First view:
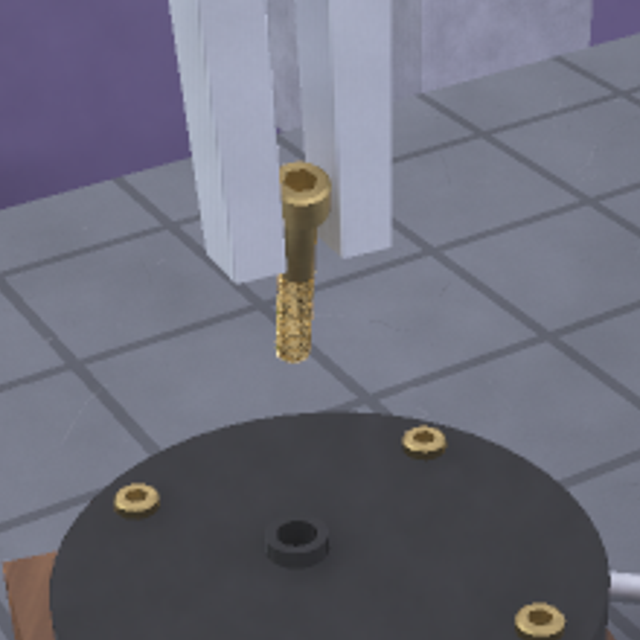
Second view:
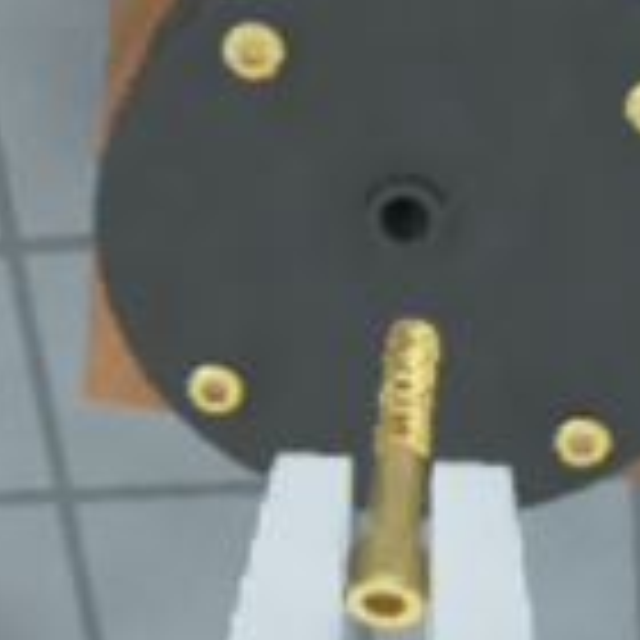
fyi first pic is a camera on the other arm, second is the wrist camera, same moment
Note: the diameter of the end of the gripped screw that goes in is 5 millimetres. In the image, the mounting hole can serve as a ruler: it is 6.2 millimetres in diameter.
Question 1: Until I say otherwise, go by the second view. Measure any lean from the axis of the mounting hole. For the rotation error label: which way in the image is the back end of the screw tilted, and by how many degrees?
Left, 3°

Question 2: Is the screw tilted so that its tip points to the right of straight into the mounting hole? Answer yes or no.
yes

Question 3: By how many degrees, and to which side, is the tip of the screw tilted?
3° to the right

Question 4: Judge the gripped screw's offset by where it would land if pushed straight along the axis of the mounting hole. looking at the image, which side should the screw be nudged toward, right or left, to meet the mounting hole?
left

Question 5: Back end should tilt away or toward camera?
toward

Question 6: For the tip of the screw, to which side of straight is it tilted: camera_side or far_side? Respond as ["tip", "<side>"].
["tip", "camera_side"]

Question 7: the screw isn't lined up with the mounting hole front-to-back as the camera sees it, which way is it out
forward, toward the camera

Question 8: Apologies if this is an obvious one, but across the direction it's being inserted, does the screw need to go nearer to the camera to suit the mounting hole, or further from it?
further
